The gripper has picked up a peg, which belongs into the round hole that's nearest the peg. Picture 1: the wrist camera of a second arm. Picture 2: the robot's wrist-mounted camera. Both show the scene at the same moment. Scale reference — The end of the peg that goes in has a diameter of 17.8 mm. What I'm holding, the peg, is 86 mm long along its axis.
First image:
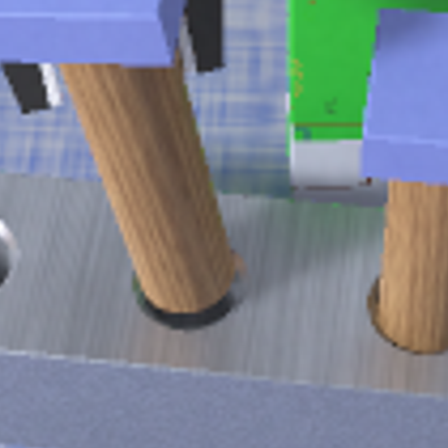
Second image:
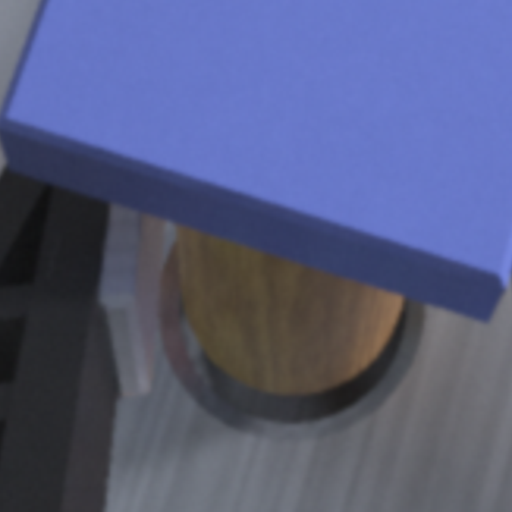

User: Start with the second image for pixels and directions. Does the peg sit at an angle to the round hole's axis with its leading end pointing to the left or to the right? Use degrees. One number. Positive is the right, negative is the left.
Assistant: -6

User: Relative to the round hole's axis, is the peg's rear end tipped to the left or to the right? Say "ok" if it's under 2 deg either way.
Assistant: right

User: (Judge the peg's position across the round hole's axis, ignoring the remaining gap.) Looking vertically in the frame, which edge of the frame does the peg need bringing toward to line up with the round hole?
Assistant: The bottom edge

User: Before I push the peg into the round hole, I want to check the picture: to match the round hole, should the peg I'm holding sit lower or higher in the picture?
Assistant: lower
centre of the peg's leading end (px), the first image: (187, 272)
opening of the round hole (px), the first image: (190, 281)
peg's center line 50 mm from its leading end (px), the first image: (133, 105)
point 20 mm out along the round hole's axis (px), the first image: (183, 220)
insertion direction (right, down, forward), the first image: [0.01, 0.49, 0.87]
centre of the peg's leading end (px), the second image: (291, 282)
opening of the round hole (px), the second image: (290, 303)
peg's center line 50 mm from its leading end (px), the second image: (307, 131)
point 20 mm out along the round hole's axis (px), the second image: (267, 256)
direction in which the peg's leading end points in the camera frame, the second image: [0.00, 0.38, 0.93]
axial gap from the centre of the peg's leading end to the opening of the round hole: 0.005 m
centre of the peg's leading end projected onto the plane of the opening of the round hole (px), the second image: (296, 292)
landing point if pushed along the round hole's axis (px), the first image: (188, 285)
